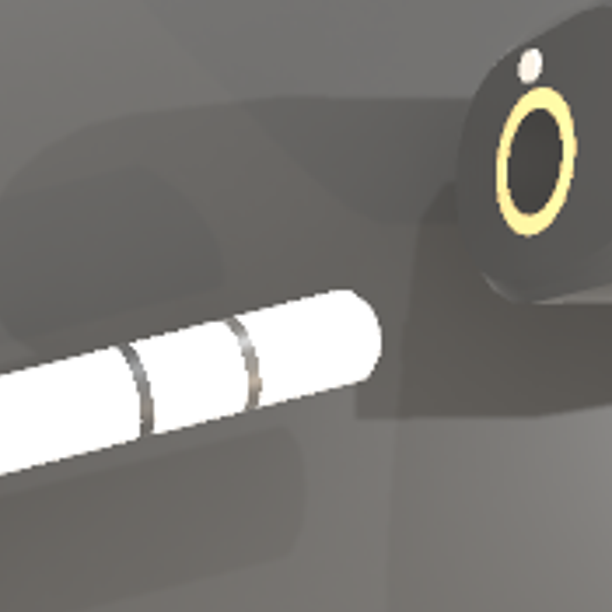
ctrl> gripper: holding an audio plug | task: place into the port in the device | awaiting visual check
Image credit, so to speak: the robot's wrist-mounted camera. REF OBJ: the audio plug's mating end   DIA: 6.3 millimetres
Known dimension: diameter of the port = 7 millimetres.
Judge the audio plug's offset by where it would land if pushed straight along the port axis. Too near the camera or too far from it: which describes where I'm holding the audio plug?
Too far from it.
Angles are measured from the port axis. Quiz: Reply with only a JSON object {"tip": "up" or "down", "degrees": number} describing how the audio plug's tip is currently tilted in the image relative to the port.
{"tip": "up", "degrees": 13}
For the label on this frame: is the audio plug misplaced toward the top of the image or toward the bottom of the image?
Bottom
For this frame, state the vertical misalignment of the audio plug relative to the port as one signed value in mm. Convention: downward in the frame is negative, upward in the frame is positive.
-11.2 mm
